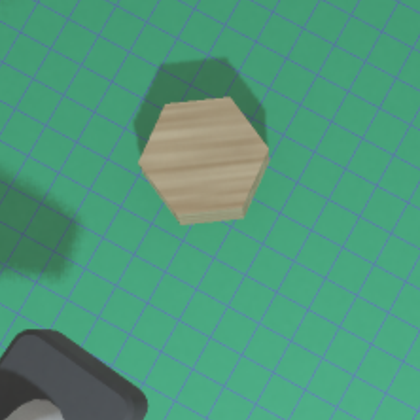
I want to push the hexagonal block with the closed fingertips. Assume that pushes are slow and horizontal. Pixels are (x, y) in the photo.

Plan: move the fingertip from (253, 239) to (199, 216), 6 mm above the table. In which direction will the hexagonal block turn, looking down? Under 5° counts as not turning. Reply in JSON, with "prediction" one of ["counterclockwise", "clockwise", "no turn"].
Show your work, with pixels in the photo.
In the photo, it goes mostly left.
The center of mass is at (205, 162).
The push's line passes below the center of mass.
Pushing left, below the center of mass, turns it clockwise.
Answer: {"prediction": "clockwise"}
